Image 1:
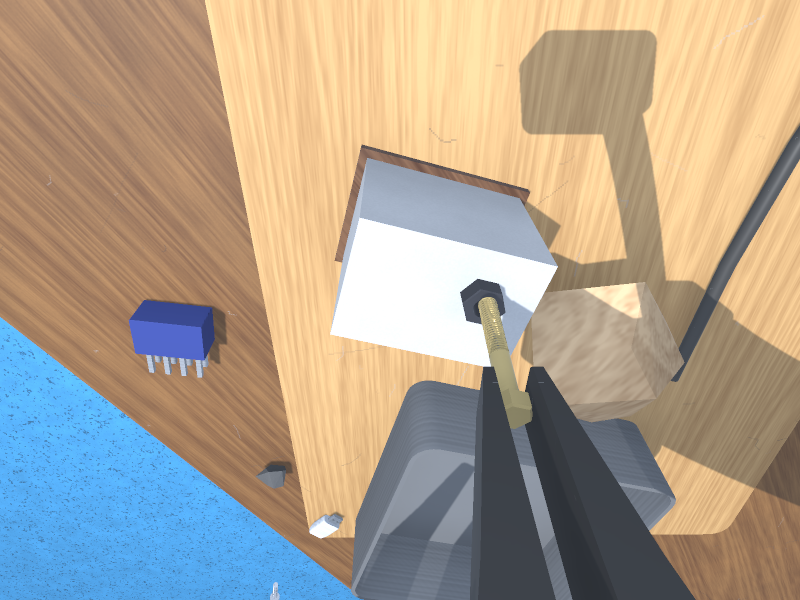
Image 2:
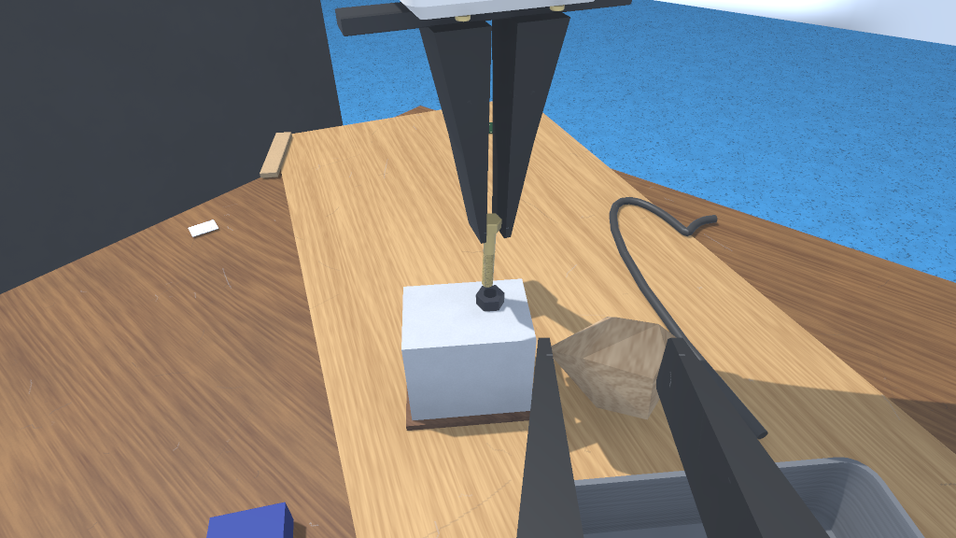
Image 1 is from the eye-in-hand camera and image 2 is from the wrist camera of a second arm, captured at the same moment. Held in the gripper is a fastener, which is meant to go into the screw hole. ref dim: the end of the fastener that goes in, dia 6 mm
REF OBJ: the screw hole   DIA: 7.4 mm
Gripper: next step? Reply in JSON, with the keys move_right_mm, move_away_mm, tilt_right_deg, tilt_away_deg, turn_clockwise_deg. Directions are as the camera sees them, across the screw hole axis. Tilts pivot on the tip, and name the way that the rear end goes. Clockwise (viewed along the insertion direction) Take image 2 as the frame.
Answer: {"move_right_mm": 1.5, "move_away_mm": -3.9, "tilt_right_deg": -2, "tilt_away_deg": 6, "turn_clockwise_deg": 0}
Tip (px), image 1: (487, 303)
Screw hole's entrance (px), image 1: (484, 308)
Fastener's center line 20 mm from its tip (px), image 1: (497, 348)
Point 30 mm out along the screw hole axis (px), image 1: (501, 370)
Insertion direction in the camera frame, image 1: [0.00, -0.56, 0.83]
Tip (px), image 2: (487, 283)
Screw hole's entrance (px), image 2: (490, 293)
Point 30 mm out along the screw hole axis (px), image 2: (490, 247)
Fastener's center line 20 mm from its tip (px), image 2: (488, 255)
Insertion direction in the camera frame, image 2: [0.01, 0.77, 0.63]
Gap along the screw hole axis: 3.2 mm
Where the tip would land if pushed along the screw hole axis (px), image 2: (487, 288)
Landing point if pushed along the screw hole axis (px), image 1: (485, 298)

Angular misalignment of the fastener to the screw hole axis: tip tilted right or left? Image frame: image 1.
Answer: Right

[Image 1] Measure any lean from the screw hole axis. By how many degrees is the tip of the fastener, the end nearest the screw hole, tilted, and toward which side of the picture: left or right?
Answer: 2° to the right

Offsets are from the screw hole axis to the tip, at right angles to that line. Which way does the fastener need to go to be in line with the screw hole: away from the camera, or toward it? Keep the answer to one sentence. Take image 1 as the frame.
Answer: It needs to go away from the camera.

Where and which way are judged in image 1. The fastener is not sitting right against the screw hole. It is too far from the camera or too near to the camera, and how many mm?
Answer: Too near to the camera, by 3.9 mm.
